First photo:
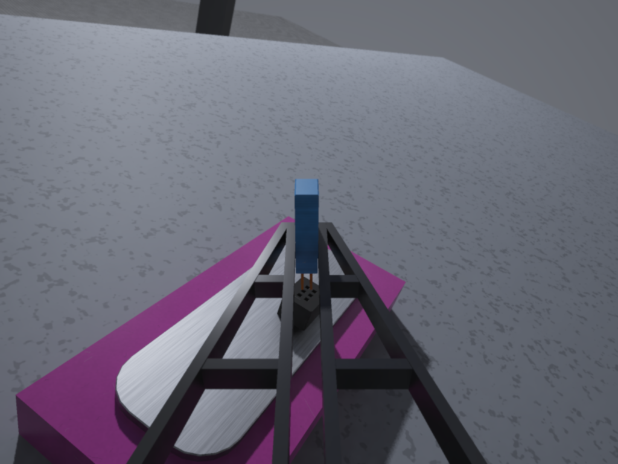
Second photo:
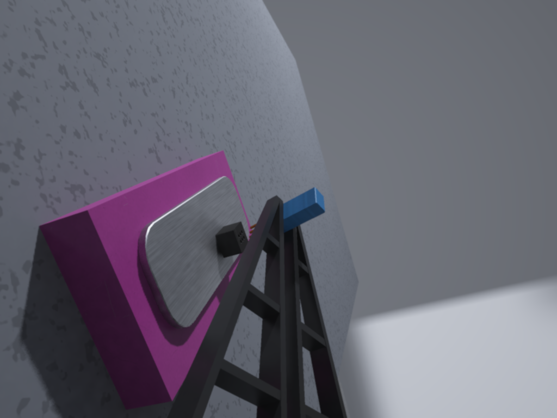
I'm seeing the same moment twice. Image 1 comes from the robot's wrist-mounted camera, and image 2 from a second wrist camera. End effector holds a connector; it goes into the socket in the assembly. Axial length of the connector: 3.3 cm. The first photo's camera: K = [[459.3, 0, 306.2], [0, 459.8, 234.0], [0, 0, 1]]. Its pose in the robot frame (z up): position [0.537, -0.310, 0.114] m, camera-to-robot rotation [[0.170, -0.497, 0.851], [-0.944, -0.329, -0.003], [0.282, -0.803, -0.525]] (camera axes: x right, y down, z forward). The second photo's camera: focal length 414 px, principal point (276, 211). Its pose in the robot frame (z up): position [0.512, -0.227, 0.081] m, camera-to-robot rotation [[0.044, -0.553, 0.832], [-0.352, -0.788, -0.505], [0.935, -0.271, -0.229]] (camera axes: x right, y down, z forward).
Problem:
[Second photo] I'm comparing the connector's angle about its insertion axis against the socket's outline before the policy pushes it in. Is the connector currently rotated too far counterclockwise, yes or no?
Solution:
Yes.
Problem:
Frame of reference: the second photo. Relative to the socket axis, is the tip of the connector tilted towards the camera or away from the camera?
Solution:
away
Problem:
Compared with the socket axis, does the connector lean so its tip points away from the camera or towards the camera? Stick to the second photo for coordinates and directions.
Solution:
away
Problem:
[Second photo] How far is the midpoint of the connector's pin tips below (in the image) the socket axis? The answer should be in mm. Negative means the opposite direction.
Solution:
0.2
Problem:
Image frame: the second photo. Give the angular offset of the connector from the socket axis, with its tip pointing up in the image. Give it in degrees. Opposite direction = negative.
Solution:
-10
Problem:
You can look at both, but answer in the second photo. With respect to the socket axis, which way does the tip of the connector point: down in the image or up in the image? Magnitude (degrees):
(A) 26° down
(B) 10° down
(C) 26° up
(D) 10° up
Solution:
B
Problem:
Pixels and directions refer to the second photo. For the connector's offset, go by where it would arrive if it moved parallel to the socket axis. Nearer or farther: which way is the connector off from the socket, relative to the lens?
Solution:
Nearer
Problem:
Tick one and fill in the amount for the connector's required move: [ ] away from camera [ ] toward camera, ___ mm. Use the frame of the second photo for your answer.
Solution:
Away from camera, 2.8 mm
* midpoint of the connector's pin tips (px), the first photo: (306, 282)
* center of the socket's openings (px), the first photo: (307, 293)
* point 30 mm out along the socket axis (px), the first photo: (338, 212)
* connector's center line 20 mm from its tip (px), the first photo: (306, 227)
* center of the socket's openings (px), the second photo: (241, 236)
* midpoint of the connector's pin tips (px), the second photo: (252, 234)
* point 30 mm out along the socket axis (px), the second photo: (310, 217)
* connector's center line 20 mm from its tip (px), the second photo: (292, 213)
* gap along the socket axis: 5.5 mm
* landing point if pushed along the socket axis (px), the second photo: (239, 237)
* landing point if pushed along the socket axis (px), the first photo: (301, 296)
